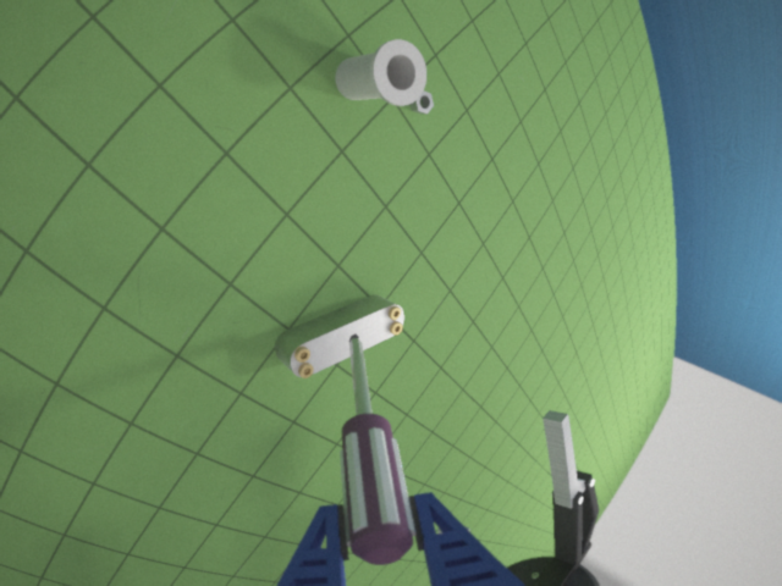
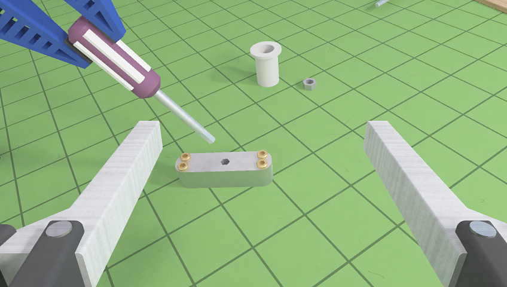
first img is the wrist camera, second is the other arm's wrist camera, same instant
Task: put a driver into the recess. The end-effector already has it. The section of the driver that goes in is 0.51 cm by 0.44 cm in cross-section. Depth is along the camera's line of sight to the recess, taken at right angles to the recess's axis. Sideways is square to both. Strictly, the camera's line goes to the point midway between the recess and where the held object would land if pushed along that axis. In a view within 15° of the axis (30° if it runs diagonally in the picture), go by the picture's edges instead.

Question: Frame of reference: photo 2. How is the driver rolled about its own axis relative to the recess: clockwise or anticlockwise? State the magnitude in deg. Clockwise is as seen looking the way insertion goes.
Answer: Hard to tell from this view: somewhere between 16.0° clockwise and 14.0° anticlockwise. I'd look again from closer, or from another side.
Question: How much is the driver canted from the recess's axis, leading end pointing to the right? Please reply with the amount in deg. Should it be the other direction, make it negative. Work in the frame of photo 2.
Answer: 30.8
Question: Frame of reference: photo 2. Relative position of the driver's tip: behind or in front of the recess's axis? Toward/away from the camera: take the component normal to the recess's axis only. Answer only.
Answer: Behind
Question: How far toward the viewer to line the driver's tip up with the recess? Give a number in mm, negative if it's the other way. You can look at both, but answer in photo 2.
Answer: 8
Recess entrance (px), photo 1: (354, 339)
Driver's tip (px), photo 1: (355, 342)
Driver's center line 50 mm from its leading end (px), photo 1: (366, 435)
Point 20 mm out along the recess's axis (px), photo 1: (382, 358)
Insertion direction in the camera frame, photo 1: [-0.63, -0.31, 0.72]
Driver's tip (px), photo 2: (212, 140)
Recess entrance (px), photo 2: (225, 161)
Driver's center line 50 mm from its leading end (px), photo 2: (147, 84)
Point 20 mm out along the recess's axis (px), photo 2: (219, 137)
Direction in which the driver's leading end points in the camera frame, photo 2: [0.60, 0.57, 0.56]
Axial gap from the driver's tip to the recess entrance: 11 mm
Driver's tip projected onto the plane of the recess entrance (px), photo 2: (215, 154)
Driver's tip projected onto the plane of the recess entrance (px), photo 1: (339, 332)
